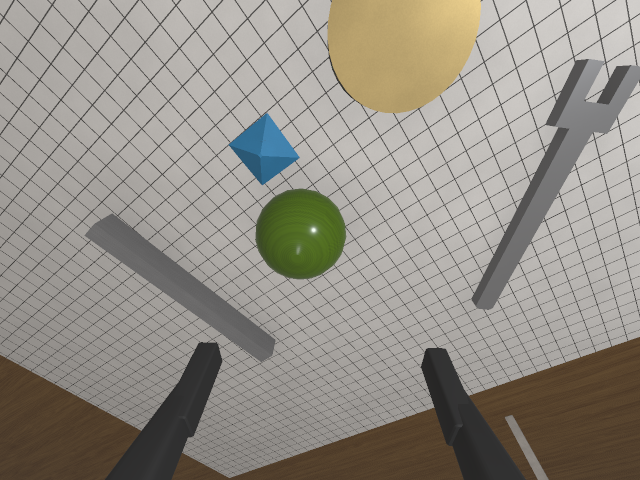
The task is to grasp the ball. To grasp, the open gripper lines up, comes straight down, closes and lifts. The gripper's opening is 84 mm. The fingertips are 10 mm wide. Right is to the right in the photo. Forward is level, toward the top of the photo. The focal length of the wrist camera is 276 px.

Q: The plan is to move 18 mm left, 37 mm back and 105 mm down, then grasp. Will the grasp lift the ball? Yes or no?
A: No

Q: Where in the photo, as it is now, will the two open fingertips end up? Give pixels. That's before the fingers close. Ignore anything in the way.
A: [251, 274] and [354, 276]

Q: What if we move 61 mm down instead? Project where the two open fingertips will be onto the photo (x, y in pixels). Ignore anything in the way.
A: [254, 268] and [392, 271]

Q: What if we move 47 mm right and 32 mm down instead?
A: [333, 301] and [497, 305]

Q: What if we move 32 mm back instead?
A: [232, 397] and [410, 403]

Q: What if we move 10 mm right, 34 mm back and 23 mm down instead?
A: [263, 360] and [417, 364]

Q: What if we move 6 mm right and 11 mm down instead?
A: [242, 332] and [429, 337]

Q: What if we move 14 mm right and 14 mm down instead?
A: [260, 327] and [444, 331]

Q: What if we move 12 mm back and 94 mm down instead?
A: [267, 256] and [381, 258]

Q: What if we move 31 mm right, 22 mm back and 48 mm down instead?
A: [304, 312] and [444, 315]
